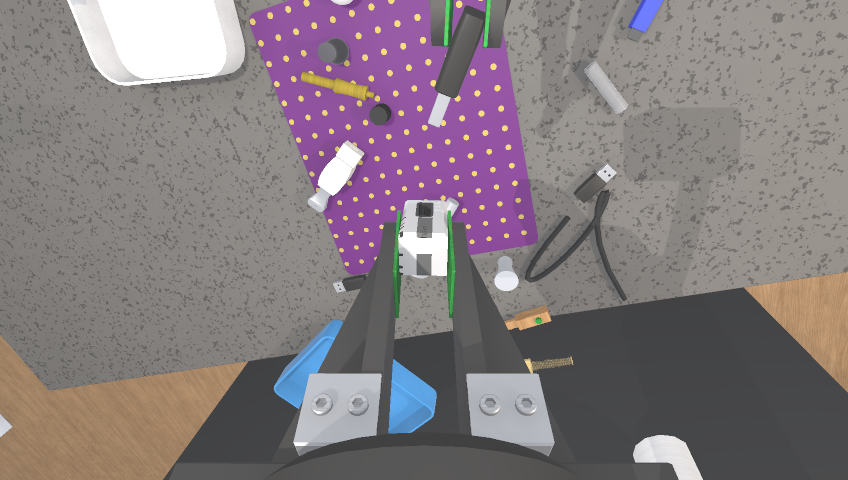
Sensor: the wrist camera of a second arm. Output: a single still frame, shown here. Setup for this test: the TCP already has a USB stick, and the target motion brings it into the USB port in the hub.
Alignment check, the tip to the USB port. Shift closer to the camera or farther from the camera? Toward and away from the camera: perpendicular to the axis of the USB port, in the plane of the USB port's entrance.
closer
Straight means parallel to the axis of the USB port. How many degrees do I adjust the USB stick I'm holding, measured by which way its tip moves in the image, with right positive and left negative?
18°
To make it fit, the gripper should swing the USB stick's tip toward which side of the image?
Right
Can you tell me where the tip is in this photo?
[435, 119]
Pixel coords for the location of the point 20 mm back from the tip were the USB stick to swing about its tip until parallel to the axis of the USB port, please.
[436, 60]
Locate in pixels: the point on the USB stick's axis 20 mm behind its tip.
[455, 66]
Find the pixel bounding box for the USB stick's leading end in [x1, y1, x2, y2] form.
[427, 110, 442, 128]
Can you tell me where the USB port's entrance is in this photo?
[424, 209]
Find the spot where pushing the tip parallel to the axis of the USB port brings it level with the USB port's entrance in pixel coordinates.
[433, 199]
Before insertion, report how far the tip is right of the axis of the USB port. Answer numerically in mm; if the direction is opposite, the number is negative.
+3.5
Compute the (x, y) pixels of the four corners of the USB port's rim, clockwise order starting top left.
[419, 203], [431, 203], [430, 215], [417, 215]
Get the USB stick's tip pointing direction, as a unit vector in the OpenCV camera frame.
[-0.32, 0.71, 0.63]
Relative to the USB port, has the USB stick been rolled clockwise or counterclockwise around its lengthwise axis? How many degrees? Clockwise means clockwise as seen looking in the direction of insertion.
5 degrees clockwise
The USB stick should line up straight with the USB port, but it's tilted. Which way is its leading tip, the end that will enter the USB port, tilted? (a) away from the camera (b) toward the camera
a
